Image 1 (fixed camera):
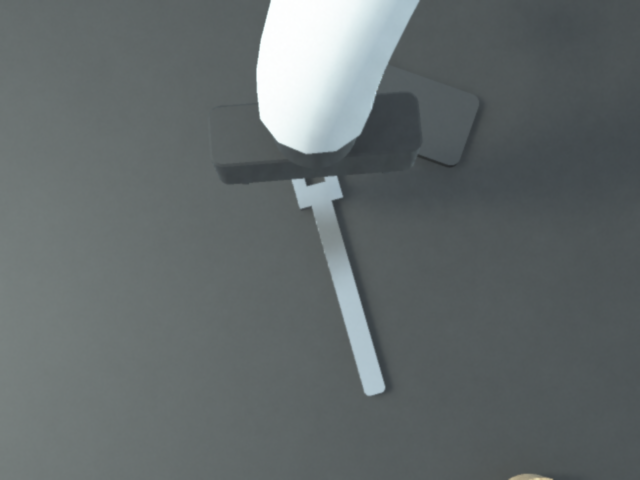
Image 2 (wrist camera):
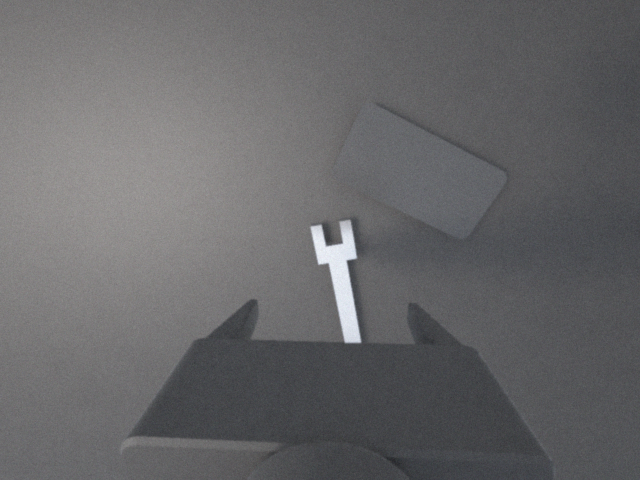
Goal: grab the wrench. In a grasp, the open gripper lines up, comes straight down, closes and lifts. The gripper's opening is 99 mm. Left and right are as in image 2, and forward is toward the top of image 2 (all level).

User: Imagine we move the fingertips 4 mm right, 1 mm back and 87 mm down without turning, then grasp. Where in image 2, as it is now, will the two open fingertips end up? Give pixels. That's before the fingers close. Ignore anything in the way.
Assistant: (285, 257) and (389, 259)

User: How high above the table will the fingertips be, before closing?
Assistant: 13 mm

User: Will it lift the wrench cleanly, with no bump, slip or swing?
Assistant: No

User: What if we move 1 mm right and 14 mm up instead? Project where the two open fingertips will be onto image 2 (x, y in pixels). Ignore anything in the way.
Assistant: (253, 321) and (413, 325)
